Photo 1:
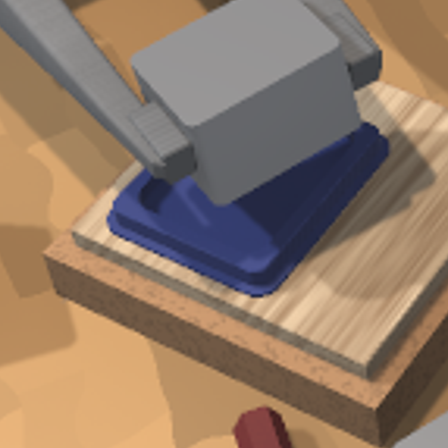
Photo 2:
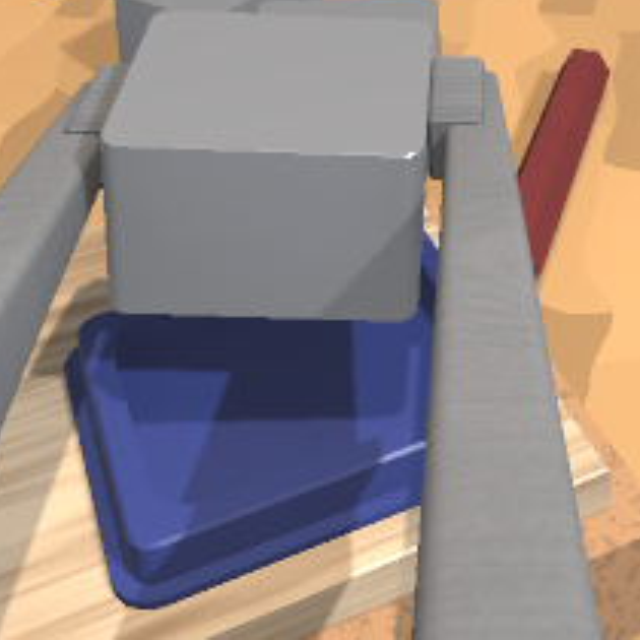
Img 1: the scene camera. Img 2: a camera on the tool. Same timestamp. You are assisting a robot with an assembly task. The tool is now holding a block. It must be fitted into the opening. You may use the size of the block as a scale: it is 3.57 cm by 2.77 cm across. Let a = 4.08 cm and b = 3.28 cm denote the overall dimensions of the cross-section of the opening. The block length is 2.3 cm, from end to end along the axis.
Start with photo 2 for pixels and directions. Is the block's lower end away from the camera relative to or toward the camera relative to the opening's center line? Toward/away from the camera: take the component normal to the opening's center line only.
Away
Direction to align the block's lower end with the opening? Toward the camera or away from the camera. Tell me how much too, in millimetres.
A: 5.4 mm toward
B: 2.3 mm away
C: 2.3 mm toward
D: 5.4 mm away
A
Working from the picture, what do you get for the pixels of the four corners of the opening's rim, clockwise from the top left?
(105, 327), (403, 236), (504, 389), (158, 517)
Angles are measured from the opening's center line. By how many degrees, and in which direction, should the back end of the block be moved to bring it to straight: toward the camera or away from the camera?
5°, away from the camera
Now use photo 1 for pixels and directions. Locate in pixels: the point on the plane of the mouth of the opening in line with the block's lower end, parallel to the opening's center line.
(268, 175)
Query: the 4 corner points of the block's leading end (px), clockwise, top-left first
(155, 137), (299, 57), (366, 124), (218, 209)
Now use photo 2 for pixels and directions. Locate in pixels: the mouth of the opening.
(298, 357)
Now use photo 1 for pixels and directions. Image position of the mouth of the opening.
(247, 166)
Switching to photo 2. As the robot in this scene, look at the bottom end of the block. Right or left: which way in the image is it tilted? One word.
left
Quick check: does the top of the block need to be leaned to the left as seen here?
Yes.
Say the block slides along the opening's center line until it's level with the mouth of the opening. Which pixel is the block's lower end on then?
(285, 329)
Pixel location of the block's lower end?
(278, 234)
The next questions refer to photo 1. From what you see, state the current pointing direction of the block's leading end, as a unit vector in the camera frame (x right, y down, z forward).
[0.13, 0.67, 0.73]
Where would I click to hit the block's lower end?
(260, 130)
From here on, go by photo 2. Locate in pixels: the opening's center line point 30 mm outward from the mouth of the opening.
(284, 141)
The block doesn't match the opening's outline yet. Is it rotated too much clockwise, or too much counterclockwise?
It's rotated too much clockwise.
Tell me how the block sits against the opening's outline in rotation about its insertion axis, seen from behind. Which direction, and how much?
Clockwise, 25 degrees
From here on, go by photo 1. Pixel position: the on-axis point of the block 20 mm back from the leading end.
(237, 61)
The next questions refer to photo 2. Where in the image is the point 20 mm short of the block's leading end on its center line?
(279, 98)
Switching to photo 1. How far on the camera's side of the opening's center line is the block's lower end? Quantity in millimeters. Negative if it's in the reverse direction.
3.8
